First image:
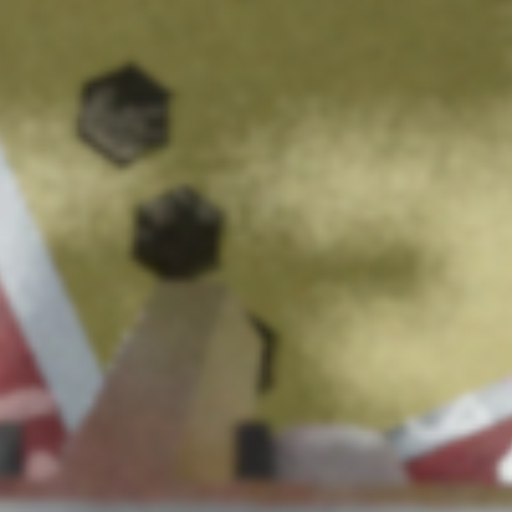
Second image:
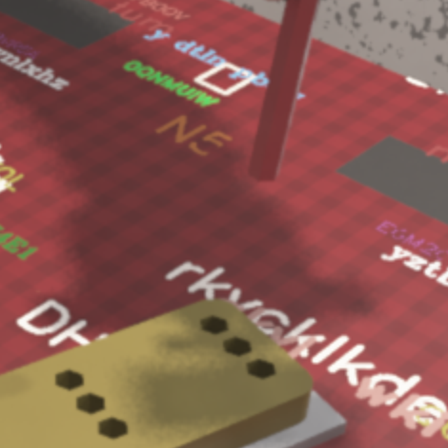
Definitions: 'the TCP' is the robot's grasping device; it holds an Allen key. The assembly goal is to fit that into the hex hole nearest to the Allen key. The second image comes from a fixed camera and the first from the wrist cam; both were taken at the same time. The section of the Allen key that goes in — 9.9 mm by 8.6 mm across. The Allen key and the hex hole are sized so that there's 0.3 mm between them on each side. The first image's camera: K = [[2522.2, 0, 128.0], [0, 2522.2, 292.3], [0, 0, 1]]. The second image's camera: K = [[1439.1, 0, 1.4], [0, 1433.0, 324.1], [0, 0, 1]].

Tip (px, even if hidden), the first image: [193, 341]
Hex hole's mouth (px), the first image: [179, 237]
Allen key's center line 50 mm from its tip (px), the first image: [148, 470]
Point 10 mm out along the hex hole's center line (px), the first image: [181, 249]
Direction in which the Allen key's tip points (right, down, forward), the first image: [0.07, -0.11, 0.99]
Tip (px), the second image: [262, 174]
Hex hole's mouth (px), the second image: [237, 346]
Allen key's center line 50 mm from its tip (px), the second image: [296, 29]
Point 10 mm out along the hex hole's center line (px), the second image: [240, 323]
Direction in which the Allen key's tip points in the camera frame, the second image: [-0.07, 0.75, 0.65]
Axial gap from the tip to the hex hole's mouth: 70.0 mm
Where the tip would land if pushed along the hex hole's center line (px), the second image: [238, 348]
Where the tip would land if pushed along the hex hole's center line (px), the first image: [178, 225]
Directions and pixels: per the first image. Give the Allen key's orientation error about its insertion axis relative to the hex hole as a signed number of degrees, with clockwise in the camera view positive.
23.9°
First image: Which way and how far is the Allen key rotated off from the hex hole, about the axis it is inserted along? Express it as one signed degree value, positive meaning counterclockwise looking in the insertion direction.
-23.9°
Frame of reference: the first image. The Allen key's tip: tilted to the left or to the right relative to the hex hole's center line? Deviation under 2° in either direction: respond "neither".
Right
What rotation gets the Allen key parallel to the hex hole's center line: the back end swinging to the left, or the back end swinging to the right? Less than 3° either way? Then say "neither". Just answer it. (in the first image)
Right
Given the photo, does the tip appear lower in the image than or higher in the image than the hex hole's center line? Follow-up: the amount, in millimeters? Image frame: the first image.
Higher, 1.2 mm
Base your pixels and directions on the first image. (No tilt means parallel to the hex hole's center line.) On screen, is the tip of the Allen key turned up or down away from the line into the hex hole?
down
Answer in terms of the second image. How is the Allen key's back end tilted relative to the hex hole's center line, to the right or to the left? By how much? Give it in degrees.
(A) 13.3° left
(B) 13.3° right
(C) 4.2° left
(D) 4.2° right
D
